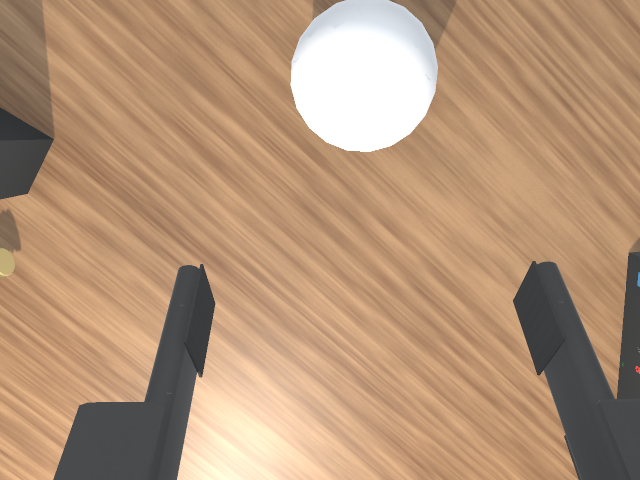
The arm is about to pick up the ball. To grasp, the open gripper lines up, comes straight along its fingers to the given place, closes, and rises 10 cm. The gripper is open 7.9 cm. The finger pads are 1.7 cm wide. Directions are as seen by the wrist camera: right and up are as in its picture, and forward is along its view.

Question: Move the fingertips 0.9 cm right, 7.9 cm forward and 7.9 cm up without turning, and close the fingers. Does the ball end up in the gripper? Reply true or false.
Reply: true

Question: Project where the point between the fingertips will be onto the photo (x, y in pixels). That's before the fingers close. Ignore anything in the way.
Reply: (368, 78)
